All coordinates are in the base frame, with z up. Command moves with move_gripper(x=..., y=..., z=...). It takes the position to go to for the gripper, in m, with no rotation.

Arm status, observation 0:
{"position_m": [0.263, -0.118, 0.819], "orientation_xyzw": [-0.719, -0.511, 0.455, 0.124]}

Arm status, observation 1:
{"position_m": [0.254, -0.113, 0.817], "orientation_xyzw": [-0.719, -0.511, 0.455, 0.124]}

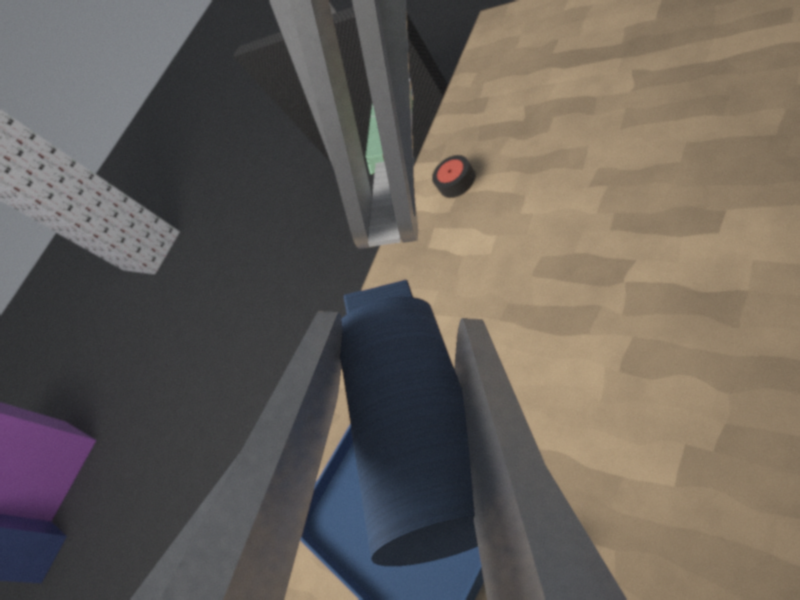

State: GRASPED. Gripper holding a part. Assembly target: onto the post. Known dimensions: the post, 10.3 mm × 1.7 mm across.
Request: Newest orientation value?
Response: [-0.719, -0.511, 0.455, 0.124]

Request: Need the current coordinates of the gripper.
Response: [0.254, -0.113, 0.817]
